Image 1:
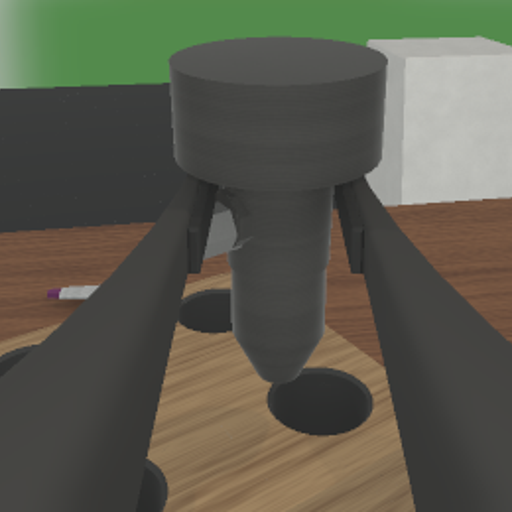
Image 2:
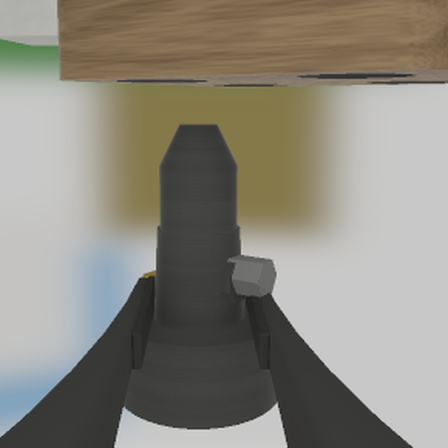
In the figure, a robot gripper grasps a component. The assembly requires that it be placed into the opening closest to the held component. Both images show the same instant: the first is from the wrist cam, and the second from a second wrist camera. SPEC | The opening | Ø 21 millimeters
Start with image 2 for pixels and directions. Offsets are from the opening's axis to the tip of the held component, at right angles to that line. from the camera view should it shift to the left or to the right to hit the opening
to the left
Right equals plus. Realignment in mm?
-8.7 mm
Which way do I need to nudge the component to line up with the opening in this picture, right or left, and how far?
Left, 8.7 mm
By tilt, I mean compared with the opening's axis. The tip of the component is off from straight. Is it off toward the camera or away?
away
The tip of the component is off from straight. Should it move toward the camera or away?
toward
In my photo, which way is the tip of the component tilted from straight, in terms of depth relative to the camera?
Away from the camera
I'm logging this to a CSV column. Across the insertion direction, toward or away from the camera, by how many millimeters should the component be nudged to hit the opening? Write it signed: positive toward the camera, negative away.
-5.4
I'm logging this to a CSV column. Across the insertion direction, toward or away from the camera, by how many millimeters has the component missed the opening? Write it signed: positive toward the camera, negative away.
5.4
